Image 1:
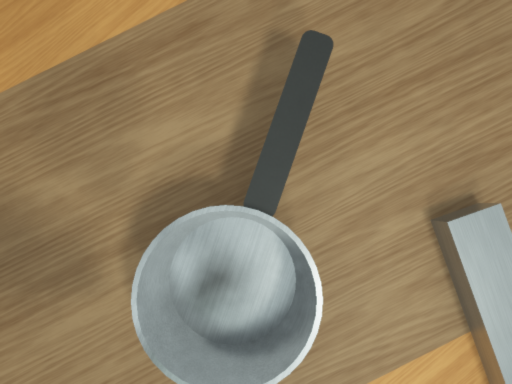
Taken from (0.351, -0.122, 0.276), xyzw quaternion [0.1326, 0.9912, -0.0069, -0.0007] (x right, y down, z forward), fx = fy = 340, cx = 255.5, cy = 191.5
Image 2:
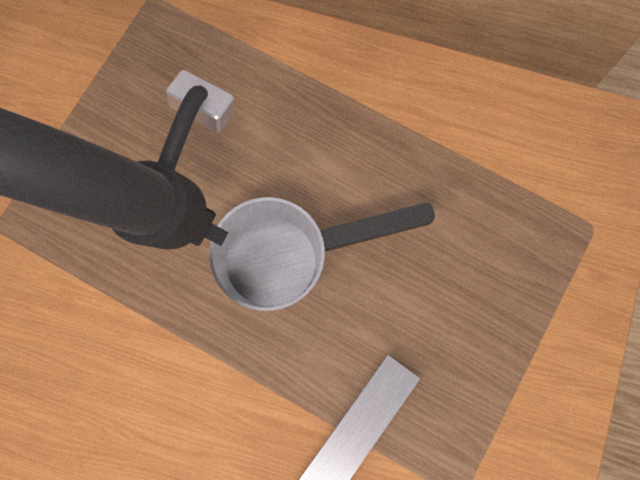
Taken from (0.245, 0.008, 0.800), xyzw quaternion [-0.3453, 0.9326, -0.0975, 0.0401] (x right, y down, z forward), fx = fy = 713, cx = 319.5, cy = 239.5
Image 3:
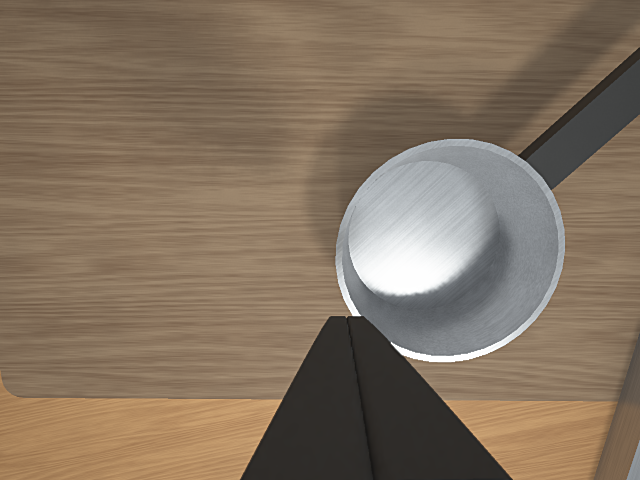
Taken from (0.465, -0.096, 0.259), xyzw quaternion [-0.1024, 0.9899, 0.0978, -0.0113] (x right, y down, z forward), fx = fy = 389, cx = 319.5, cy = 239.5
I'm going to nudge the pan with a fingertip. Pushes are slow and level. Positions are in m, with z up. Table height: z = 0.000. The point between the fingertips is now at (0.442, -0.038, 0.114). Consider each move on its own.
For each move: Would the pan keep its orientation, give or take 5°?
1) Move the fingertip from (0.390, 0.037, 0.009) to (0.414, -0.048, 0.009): No
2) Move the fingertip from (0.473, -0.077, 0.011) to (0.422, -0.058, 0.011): No
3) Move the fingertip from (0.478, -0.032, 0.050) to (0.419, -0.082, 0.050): No
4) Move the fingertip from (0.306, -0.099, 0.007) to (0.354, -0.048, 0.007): No
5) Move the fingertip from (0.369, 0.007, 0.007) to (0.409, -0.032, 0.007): No
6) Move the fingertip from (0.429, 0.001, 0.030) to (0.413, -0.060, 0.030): No
